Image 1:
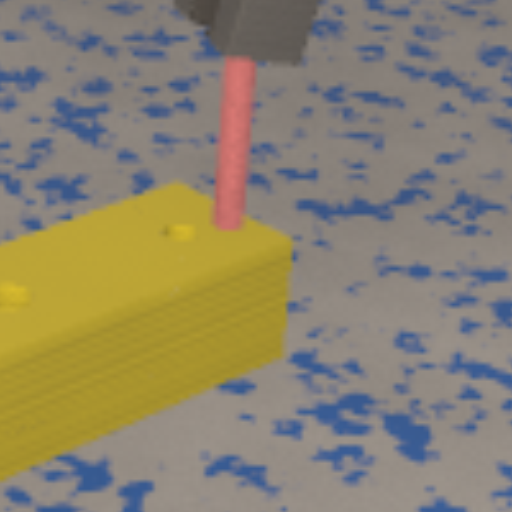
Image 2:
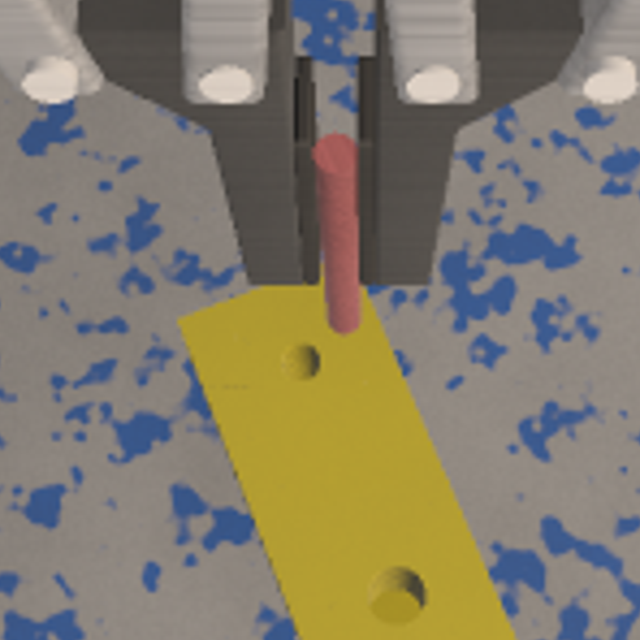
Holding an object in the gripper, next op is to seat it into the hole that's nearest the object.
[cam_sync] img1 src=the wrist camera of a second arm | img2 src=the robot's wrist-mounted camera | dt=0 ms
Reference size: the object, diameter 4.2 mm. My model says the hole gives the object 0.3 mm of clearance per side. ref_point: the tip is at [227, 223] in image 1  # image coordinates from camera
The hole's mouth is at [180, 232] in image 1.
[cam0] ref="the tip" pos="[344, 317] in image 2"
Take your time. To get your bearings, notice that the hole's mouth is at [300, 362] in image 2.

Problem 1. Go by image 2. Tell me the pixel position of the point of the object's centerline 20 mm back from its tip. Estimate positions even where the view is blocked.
[340, 258]
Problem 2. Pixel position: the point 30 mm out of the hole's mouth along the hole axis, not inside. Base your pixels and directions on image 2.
[288, 276]
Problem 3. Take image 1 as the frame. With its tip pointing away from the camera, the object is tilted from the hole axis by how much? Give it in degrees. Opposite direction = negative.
0
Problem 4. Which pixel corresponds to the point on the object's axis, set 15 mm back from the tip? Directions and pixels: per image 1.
[235, 120]
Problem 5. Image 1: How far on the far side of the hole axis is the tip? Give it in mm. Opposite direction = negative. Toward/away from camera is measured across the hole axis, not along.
-3.0
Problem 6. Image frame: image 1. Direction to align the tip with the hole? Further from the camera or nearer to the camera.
further
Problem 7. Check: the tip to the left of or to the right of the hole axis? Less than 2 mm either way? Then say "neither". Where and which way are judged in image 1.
right
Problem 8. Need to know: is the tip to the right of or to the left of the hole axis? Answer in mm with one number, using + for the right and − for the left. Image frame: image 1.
+6.3
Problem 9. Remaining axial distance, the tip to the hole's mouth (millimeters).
3.2 mm
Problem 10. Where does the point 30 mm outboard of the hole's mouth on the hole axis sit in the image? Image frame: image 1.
[193, 25]
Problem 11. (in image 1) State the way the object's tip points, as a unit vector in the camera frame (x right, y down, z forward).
[-0.09, 0.86, 0.51]
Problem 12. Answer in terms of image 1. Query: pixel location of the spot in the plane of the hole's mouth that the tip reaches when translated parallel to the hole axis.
[226, 245]
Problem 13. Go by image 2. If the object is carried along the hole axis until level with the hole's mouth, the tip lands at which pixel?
[344, 326]
